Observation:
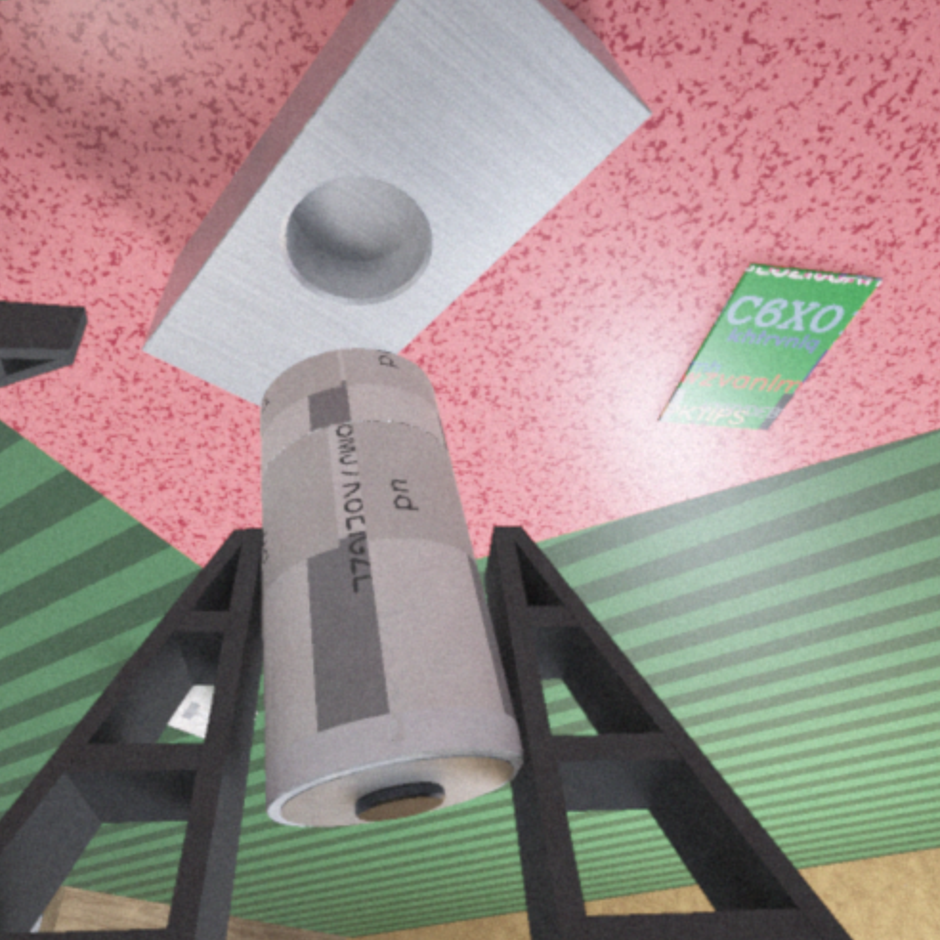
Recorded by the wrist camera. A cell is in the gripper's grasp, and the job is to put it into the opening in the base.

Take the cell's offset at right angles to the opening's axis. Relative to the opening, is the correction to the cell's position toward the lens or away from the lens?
Away from the lens

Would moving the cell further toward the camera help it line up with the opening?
No

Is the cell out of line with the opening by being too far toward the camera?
Yes

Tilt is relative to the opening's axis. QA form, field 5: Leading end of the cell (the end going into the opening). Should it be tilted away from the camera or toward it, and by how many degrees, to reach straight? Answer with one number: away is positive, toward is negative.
3°

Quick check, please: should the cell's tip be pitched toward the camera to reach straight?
No

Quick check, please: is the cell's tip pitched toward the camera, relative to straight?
Yes

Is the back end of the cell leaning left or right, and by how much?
Right, 8°
